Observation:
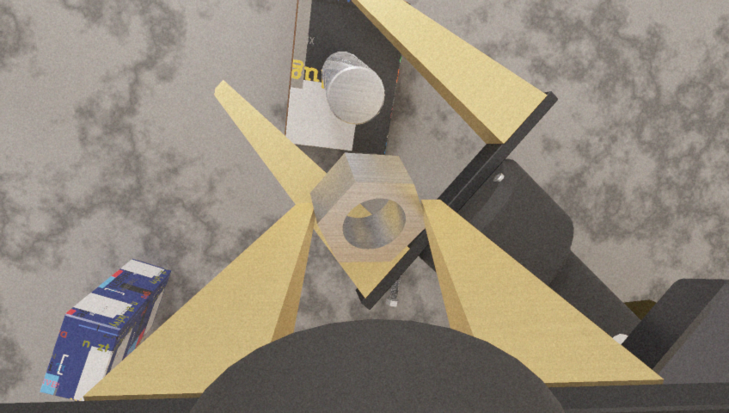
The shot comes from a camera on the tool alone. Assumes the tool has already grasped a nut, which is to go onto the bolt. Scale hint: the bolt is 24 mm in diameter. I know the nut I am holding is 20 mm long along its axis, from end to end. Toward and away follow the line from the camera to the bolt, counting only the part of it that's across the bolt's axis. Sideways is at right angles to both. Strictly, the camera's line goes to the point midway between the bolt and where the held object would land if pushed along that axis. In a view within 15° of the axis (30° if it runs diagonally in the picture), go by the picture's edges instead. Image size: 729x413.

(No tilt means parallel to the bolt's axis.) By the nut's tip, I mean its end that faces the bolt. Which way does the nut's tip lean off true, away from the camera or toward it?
Toward
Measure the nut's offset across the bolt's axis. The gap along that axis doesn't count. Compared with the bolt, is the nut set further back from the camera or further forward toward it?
Further back
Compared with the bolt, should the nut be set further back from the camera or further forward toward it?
Further forward
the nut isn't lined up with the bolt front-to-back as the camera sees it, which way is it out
back, away from the camera
